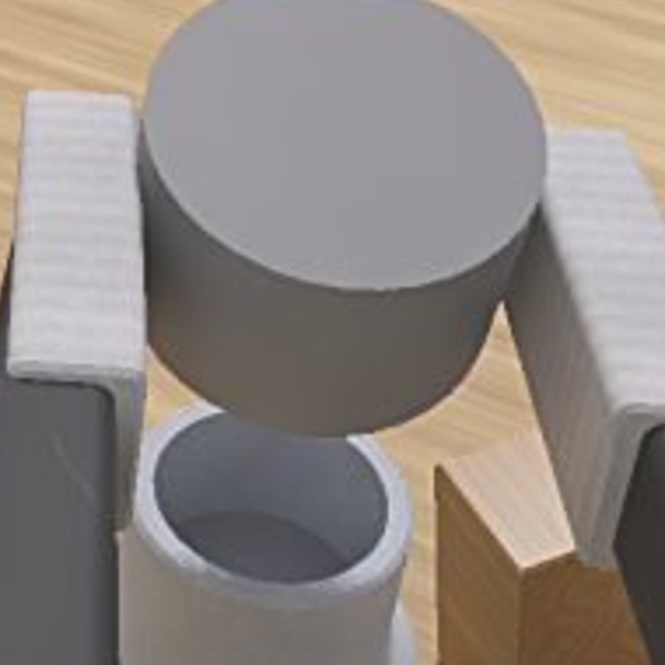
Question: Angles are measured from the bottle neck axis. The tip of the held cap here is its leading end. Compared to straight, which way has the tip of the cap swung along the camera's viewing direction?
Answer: Away from the camera
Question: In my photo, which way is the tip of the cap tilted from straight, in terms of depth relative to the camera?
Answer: Away from the camera
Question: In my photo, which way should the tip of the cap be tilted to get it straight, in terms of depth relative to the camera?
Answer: Toward the camera
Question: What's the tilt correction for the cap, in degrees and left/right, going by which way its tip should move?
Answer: 2.3° right
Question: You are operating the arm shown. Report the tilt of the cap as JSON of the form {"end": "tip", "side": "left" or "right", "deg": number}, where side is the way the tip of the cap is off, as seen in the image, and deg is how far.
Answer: {"end": "tip", "side": "left", "deg": 2.3}
